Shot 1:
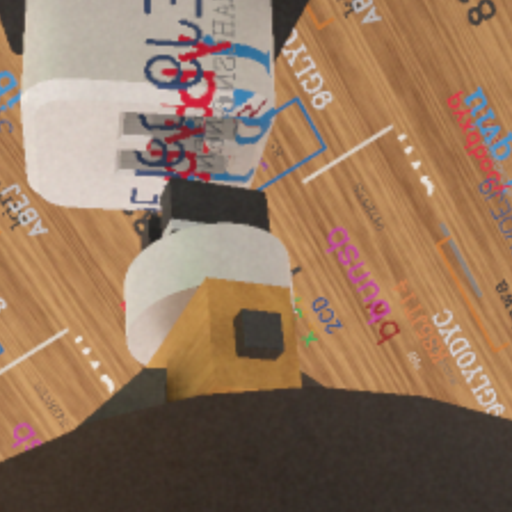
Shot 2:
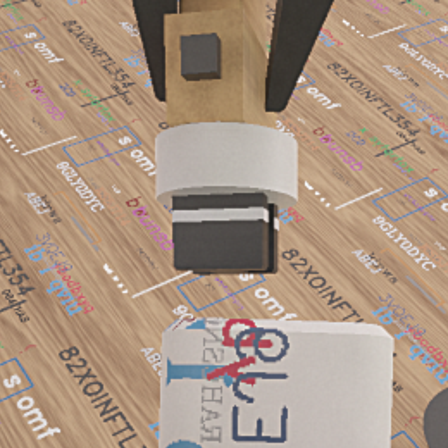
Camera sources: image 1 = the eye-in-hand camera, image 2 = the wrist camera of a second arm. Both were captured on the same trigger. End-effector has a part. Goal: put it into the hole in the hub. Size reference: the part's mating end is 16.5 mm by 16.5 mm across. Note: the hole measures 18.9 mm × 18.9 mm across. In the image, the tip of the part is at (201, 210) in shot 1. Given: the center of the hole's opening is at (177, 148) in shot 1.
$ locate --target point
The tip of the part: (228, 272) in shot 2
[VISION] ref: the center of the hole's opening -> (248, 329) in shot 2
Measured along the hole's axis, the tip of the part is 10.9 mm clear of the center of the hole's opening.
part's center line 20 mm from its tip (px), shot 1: (209, 316)
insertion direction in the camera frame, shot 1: [-0.01, -0.95, 0.32]
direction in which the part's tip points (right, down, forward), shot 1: [-0.06, -0.90, 0.44]
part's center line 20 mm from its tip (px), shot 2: (227, 162)
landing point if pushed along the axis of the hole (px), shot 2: (226, 329)
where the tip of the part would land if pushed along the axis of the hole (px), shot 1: (200, 153)

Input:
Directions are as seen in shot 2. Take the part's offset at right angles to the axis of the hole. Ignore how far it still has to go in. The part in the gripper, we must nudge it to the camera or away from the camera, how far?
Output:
To the camera, 1 mm.

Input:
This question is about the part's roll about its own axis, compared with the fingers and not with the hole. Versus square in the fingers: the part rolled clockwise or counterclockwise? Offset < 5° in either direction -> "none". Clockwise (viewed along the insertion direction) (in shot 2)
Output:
clockwise

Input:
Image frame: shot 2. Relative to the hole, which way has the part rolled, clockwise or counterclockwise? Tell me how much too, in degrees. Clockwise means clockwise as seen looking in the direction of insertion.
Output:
12° clockwise

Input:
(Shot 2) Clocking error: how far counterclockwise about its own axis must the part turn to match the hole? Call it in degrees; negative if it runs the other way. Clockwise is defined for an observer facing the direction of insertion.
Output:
12

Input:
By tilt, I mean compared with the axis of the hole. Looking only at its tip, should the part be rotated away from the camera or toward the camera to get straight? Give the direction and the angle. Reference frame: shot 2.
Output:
Toward the camera, 8°

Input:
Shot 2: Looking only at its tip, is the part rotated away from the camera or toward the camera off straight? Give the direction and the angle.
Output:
Away from the camera, 8°

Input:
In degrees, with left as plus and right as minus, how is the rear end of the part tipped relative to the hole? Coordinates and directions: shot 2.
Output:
+2°

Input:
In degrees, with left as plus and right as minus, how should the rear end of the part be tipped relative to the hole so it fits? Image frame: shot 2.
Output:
-2°

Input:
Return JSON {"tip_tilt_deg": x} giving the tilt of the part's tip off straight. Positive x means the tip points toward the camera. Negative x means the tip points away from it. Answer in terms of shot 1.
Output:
{"tip_tilt_deg": -8}

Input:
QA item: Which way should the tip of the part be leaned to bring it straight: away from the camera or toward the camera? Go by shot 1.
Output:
The tip should be leaned 8° toward the camera.
